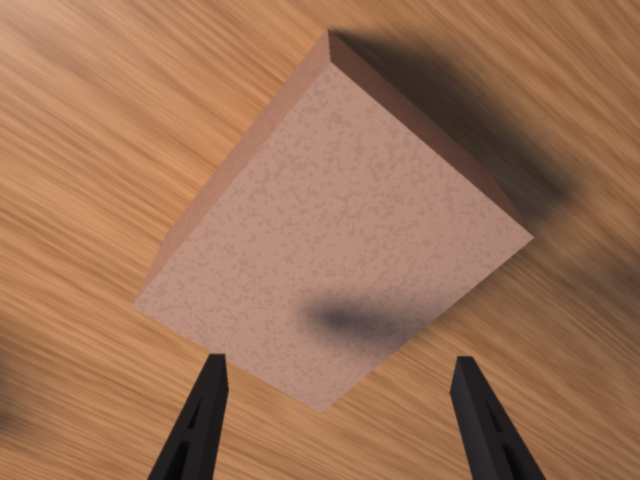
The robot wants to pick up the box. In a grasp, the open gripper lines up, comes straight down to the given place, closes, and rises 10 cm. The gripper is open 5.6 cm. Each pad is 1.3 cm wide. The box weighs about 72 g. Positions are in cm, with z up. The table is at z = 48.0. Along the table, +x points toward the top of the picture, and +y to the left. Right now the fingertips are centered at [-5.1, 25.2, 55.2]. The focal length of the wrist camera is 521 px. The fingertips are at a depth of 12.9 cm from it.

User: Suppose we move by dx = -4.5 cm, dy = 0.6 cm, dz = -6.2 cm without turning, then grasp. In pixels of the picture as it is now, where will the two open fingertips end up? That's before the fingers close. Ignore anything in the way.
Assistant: [245, 339] and [388, 341]

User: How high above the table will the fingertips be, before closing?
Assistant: 1.0 cm

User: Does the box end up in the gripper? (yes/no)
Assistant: no
